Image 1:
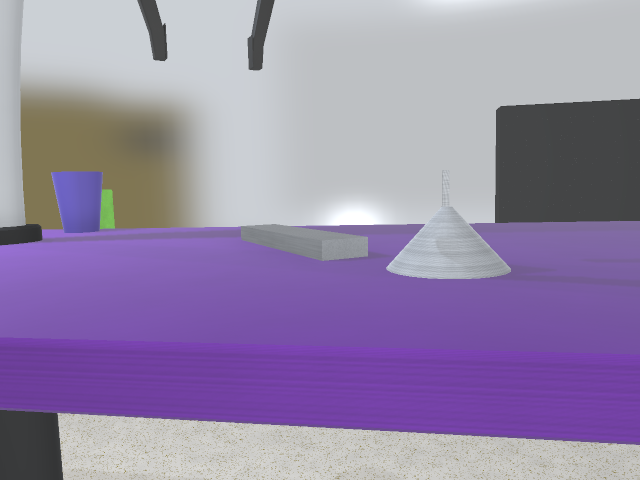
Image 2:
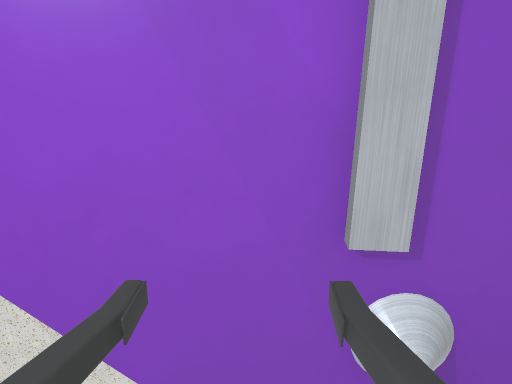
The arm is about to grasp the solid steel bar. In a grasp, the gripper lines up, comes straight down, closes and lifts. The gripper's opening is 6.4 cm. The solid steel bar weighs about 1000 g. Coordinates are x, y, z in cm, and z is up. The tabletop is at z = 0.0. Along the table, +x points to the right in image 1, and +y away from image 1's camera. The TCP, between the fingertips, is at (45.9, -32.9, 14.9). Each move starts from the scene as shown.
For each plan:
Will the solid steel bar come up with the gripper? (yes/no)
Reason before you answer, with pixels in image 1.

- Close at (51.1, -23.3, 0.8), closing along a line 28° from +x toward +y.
Open fingertips: (262, 241) and (323, 236)
Their height above the table: 0.8 cm
Way in: clear.
The fingers overlap it by 0.8 cm from their tips.
Width at the pads: 4.1 cm
Once gripped, the pads press on it head-on.
Weight: about 1000 g
Center of mass: (293, 238), 0.1 cm horizontally from the middle of where it's gripped
The pads can hold that.
Answer: yes

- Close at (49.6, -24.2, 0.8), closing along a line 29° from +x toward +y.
Open fingertips: (245, 242) and (307, 237)
Their height above the table: 0.8 cm
Way in: a finger hits the solid steel bar at (305, 229).
Answer: no

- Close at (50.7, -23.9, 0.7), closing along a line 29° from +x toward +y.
Open fingertips: (258, 242) and (318, 237)
Their height above the table: 0.7 cm
Way in: clear.
The fingers overlap it by 0.8 cm from their tips.
Width at the pads: 4.1 cm
Once gripped, the pads press on it head-on.
Weight: about 1000 g
Center of mass: (293, 238), 0.3 cm horizontally from the middle of where it's gripped
The pads can hold that.
Answer: yes

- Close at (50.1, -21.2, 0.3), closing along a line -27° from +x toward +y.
Open fingertips: (258, 241) and (313, 242)
Their height above the table: 0.3 cm
Way in: a finger hits the solid steel bar at (310, 230).
Answer: no

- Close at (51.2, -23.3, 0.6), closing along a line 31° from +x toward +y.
Open fingertips: (264, 242) and (323, 237)
Their height above the table: 0.6 cm
Way in: clear.
The fingers overlap it by 1.0 cm from their tips.
Width at the pads: 4.2 cm
Once gripped, the pads press on it head-on.
Weight: about 1000 g
Center of mass: (293, 238), 0.0 cm horizontally from the middle of where it's gripped
The pads can hold that.
Answer: yes

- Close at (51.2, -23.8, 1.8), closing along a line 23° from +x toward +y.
Open fingertips: (261, 230) and (324, 226)
Their height above the table: 1.8 cm
Way in: clear.
Between the pads: nothing. They close 0.2 cm short of it.
Answer: no
